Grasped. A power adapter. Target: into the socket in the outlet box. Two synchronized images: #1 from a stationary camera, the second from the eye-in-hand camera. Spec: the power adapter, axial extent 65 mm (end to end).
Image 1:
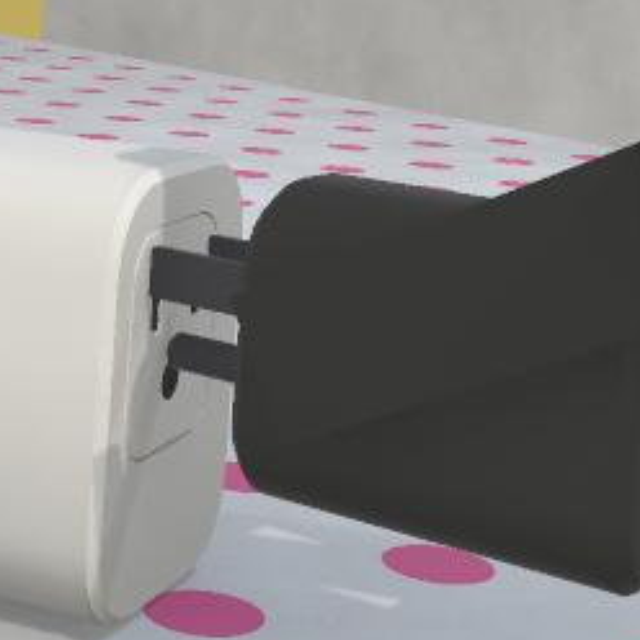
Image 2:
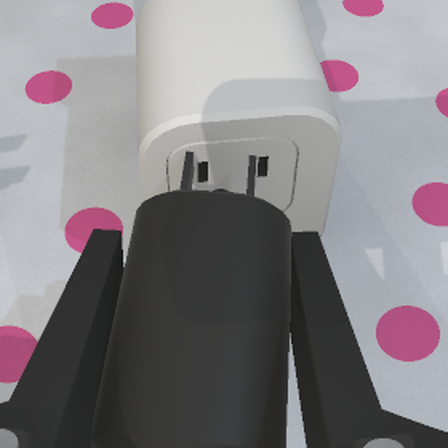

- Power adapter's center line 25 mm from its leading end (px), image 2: (210,278)
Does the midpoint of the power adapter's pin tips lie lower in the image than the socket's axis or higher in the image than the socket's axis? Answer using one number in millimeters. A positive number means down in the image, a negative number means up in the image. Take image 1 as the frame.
-4
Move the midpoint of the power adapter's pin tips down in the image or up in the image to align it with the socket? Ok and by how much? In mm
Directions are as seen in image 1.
4 mm down
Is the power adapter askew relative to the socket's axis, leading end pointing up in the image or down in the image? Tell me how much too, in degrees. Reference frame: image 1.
3 deg up
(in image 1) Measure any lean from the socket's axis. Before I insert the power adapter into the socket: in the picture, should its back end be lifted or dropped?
Lifted
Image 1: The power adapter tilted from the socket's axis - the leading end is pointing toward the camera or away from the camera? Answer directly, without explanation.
Away
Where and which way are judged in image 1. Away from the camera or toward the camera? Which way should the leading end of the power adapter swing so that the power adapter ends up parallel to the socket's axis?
Toward
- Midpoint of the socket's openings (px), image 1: (173,334)
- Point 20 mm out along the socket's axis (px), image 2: (244,261)
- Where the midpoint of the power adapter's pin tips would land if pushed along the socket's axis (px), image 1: (167,302)
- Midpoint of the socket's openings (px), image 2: (232,184)
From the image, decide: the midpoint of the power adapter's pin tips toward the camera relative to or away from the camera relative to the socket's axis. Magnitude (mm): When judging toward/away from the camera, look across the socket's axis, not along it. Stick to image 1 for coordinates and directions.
4 mm toward
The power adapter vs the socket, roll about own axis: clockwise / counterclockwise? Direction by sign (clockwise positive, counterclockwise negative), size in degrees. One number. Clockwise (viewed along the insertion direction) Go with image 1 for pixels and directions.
0
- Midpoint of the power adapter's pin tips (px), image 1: (178,304)
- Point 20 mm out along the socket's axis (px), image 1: (321,360)
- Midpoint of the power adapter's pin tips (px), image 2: (221,177)
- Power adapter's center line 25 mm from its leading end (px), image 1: (352,342)
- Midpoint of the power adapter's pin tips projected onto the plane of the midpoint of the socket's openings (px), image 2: (220,172)
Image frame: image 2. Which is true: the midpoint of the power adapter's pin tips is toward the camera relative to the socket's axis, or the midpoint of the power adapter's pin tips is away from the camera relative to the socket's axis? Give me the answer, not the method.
Toward
